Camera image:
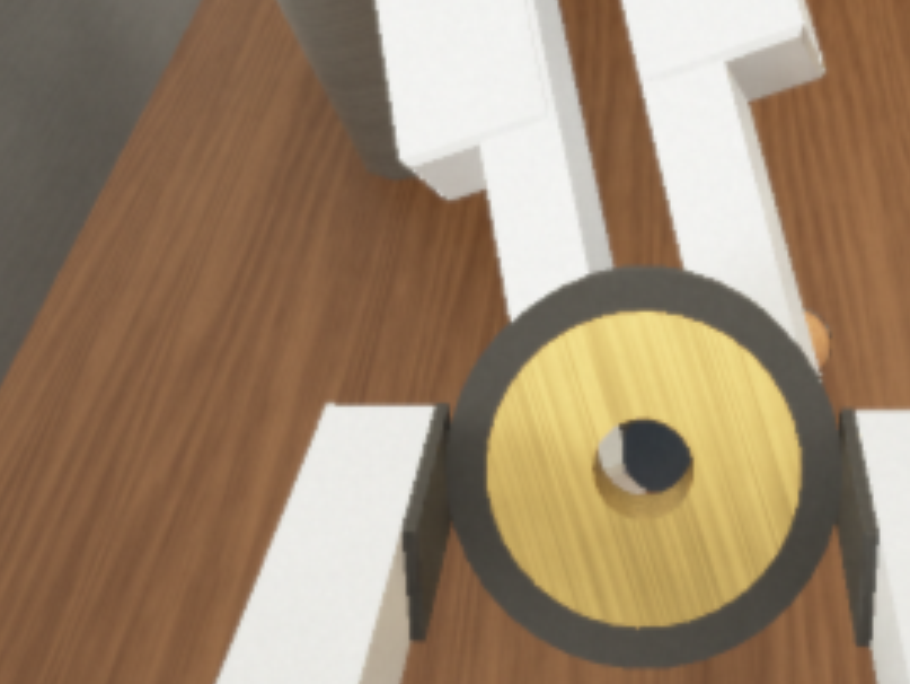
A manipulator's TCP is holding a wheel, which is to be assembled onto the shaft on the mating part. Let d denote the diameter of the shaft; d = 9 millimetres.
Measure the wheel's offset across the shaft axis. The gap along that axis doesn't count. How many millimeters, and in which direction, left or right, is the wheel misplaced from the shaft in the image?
1 mm, left
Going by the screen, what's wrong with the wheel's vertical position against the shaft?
It's high
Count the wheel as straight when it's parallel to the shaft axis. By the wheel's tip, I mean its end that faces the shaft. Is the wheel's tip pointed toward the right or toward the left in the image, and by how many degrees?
Toward the left, 10.9°
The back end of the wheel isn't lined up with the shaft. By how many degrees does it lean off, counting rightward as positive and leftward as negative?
+10.9°
